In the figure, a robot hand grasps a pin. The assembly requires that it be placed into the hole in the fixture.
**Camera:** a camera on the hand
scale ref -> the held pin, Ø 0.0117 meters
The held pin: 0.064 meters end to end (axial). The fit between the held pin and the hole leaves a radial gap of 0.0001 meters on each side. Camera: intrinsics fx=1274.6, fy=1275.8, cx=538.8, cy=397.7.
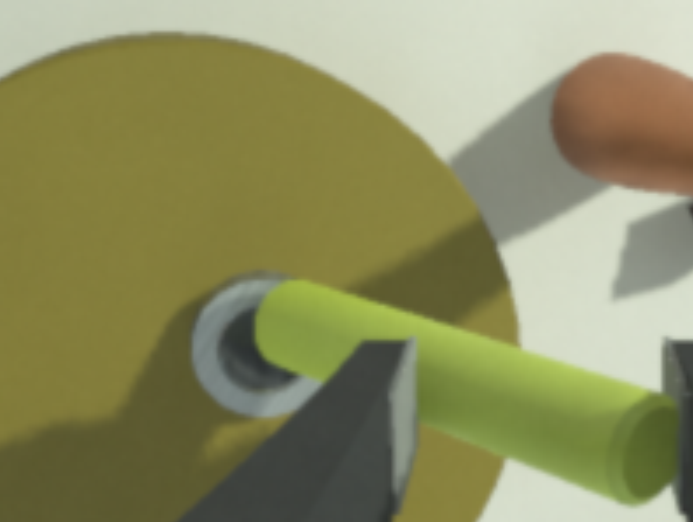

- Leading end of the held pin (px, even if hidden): (288, 321)
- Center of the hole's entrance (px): (265, 349)
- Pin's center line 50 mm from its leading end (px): (551, 416)
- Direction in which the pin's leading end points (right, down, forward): [-0.69, -0.24, 0.68]
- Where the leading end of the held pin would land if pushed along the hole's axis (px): (284, 310)

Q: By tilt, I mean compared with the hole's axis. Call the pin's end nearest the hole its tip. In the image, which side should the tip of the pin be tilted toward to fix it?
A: Right

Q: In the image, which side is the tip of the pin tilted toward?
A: Left

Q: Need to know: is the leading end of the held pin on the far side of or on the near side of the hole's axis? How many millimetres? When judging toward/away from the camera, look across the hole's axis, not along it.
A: Near side, 4.4 mm

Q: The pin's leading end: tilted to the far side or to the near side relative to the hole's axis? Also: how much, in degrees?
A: Near side, 8°

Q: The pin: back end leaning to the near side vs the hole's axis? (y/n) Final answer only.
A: No

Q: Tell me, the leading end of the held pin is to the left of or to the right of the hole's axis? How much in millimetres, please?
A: Right, 4.1 mm

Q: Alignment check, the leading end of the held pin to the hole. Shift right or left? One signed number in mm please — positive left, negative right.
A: 4.1
